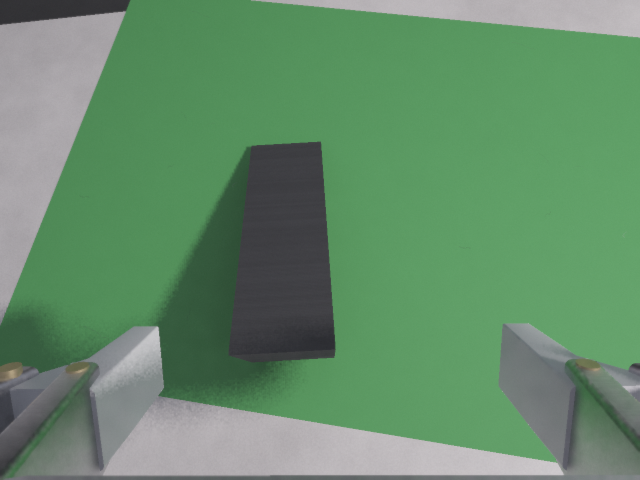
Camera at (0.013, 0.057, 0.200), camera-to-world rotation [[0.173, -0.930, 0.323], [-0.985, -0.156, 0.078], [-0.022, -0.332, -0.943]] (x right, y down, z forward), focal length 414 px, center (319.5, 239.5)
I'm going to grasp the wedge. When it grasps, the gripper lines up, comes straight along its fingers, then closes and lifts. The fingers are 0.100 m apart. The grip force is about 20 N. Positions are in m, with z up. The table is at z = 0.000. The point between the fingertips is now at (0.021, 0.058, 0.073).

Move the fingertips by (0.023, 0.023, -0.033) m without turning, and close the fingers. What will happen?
It's held firmly, and lifts cleanly.

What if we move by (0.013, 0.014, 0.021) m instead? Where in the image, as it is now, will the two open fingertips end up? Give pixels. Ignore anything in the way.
(96, 292) and (478, 288)

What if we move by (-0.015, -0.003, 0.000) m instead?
(154, 413) and (507, 411)

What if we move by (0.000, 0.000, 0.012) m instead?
(144, 355) and (517, 352)
